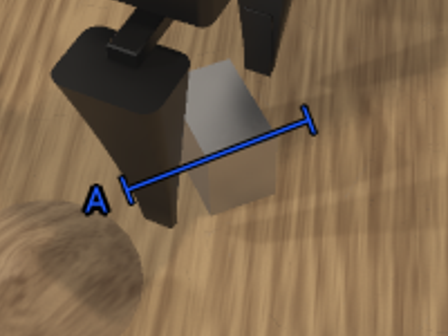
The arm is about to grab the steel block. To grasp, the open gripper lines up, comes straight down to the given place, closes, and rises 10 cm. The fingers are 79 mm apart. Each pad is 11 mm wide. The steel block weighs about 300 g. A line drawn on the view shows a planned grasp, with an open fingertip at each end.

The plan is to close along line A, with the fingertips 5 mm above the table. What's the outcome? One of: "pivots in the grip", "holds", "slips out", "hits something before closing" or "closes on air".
holds
